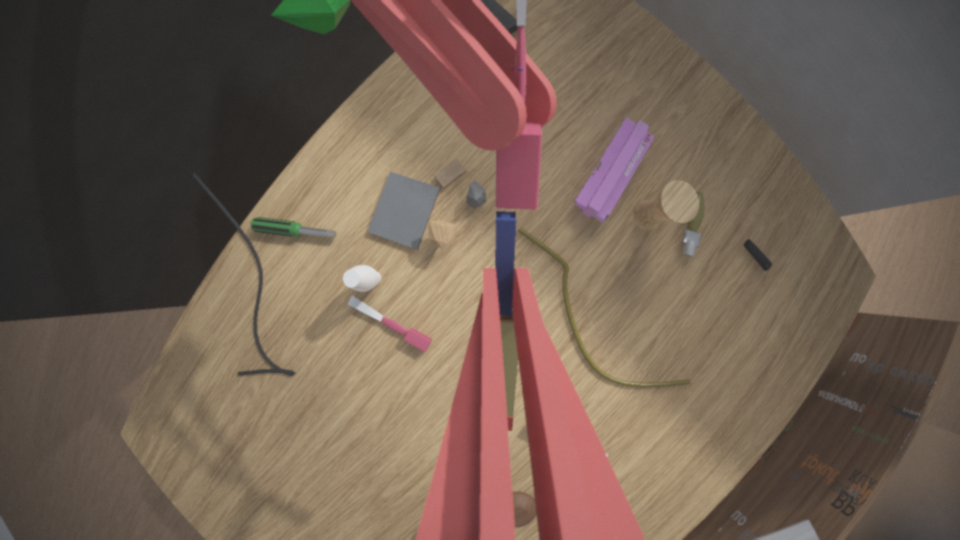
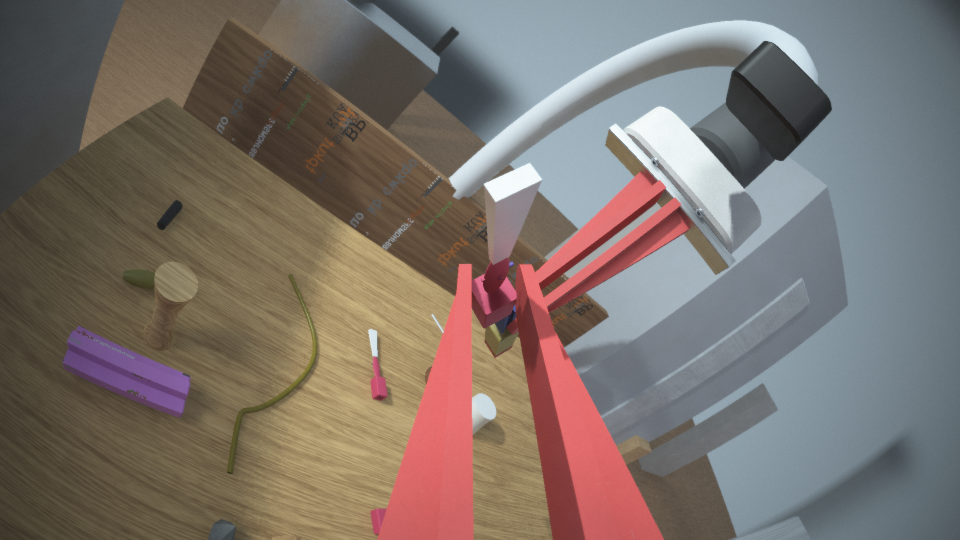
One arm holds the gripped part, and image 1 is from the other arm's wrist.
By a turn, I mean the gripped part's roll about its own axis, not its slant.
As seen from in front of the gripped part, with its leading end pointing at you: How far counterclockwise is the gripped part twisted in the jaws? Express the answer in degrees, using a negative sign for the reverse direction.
-29
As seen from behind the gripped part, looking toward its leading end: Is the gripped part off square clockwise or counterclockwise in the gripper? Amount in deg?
29° counterclockwise
